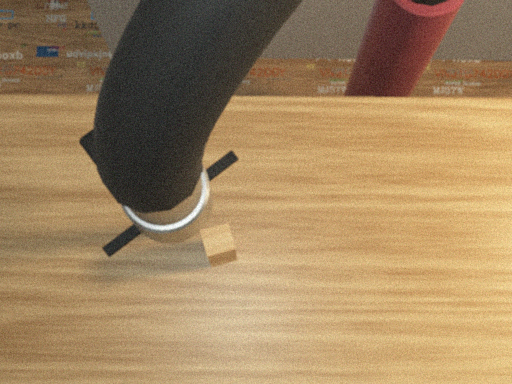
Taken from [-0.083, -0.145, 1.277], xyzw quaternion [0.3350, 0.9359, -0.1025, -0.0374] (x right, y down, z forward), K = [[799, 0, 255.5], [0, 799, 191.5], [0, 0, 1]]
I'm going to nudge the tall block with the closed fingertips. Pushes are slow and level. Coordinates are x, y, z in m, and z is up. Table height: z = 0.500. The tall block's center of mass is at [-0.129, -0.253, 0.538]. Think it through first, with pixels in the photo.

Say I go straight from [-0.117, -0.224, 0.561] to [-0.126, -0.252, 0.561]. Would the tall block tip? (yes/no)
Center of mass: [219, 246]
Path: [228, 275] to [216, 245]
The push is 0.061 m up, and the edge of the base is 0.012 m past the center of mass.
Tipping takes table friction over about 0.2, and most tables have more.
Answer: yes
